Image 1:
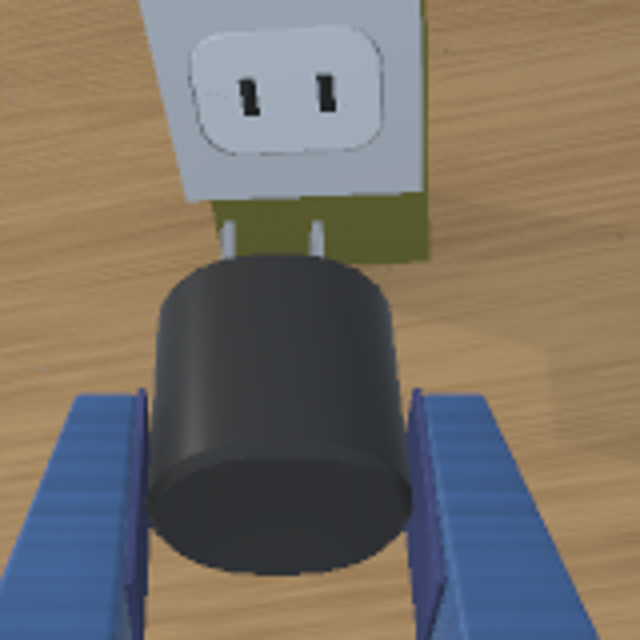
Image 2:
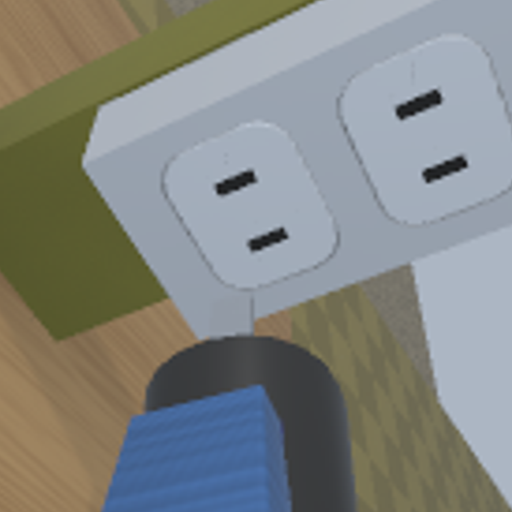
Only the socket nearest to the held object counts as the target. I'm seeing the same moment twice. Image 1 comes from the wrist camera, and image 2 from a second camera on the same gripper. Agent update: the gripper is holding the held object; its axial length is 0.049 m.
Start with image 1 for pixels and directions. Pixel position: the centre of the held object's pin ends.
[272, 236]
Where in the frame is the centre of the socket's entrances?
[287, 95]
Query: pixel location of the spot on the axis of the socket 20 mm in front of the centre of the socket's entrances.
[278, 178]
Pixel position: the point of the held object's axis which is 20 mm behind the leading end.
[274, 338]
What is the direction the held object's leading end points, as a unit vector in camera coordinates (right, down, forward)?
[0.00, -0.78, 0.63]
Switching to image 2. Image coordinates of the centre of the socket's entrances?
[251, 212]
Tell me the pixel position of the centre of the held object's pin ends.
[245, 328]
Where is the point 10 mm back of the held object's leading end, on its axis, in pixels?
[246, 373]
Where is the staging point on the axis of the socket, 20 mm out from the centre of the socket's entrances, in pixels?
[245, 279]
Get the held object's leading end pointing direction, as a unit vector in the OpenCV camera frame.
[0.00, -0.78, 0.63]
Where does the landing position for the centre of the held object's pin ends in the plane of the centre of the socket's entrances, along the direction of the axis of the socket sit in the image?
[255, 211]
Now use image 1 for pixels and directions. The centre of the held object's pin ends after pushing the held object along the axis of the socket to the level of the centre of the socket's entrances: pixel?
[287, 91]
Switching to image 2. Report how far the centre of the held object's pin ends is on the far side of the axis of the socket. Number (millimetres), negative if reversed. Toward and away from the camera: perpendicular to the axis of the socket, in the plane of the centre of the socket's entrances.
-0.3
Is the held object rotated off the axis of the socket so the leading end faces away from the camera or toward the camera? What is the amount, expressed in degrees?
toward, 4°
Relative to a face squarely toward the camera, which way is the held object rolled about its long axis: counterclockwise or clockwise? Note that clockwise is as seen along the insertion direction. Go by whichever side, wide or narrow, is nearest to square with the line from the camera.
counterclockwise
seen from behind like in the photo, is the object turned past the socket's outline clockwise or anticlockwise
clockwise
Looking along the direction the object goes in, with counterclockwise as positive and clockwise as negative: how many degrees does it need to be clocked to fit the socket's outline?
8°
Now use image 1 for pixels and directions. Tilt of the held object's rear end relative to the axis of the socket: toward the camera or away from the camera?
toward
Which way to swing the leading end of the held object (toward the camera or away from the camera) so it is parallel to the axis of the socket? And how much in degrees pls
toward, 3°
